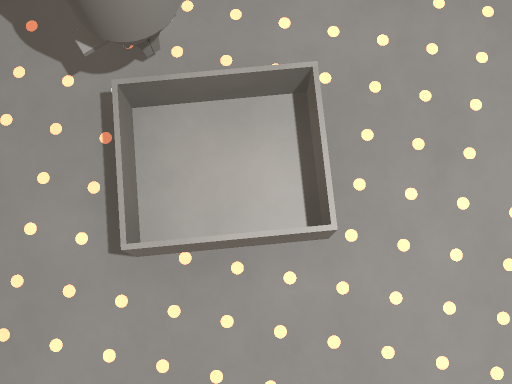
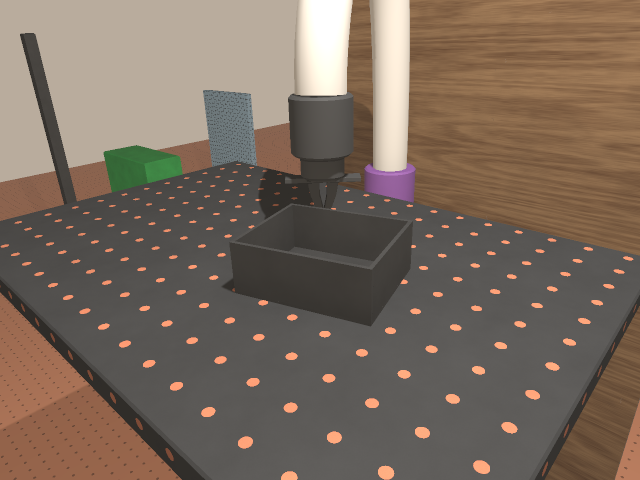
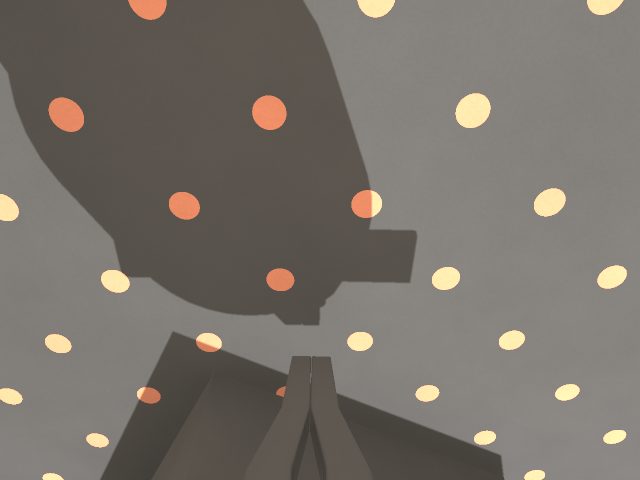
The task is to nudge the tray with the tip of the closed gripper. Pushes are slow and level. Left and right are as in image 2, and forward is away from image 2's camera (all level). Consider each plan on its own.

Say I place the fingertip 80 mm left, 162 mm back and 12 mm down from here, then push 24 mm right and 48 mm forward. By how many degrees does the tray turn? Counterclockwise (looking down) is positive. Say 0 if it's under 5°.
-19

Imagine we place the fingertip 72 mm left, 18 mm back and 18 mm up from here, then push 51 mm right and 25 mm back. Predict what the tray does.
It slides, and turns clockwise by about 10° (seen from above).

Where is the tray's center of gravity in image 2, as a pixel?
[325, 262]

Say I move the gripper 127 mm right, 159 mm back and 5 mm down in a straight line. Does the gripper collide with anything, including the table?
Yes.

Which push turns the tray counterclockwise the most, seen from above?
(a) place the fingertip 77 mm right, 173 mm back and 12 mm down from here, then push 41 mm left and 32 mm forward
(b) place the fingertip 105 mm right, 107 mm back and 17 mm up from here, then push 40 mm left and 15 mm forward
(b)
